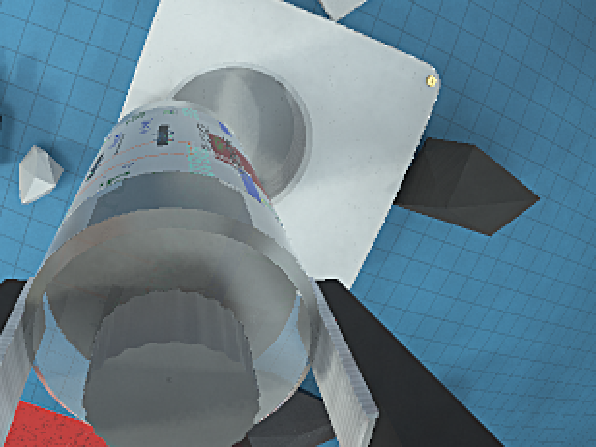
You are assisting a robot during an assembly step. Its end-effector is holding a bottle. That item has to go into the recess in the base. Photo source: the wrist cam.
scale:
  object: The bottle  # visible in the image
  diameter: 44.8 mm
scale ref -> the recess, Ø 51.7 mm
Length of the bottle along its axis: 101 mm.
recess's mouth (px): x=233, y=143
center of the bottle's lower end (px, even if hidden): x=171, y=171
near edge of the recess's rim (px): x=217, y=69
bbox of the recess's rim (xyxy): [158, 67, 307, 213]
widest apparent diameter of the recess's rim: 150 px
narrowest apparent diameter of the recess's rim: 144 px
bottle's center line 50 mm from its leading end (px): x=171, y=241
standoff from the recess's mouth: 18.7 mm
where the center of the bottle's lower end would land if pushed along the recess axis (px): x=171, y=154
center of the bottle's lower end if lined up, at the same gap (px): x=241, y=158
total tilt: 0 degrees
